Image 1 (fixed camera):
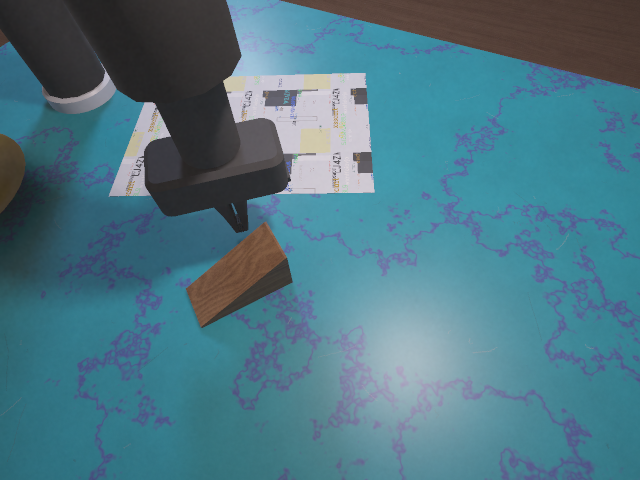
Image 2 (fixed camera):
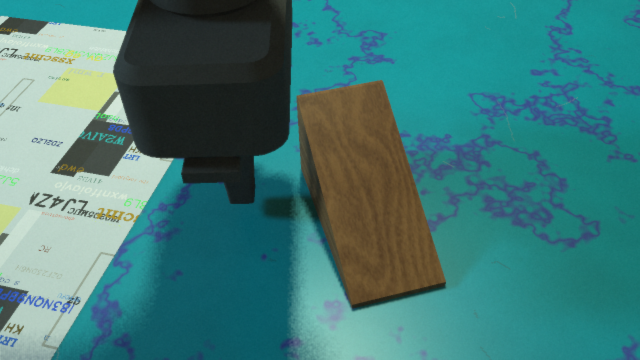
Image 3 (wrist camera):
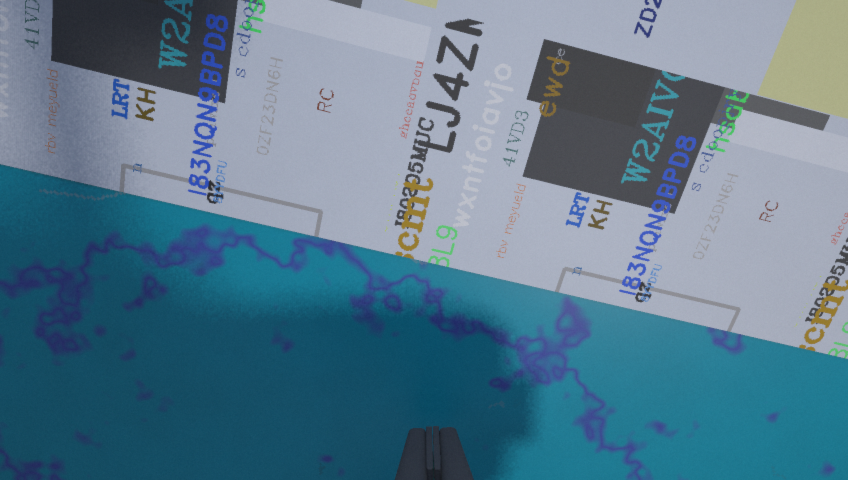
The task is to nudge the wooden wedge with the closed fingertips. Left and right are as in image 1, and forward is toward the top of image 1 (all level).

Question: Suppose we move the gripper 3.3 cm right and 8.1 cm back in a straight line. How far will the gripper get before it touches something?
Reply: About 2.4 cm
